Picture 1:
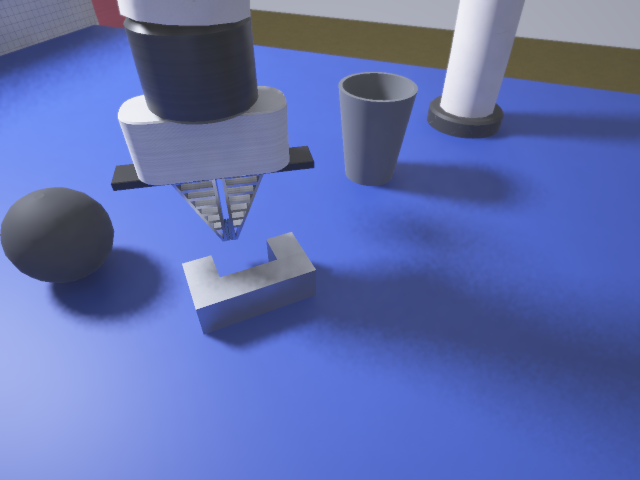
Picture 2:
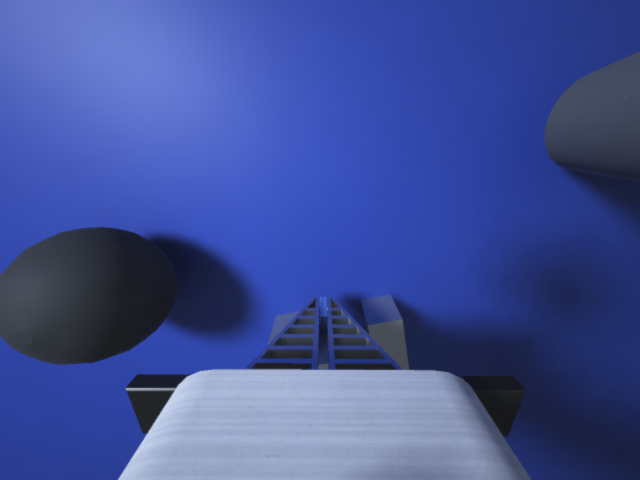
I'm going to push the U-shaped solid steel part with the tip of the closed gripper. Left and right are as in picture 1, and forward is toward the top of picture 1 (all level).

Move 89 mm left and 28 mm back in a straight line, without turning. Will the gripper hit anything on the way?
Yes
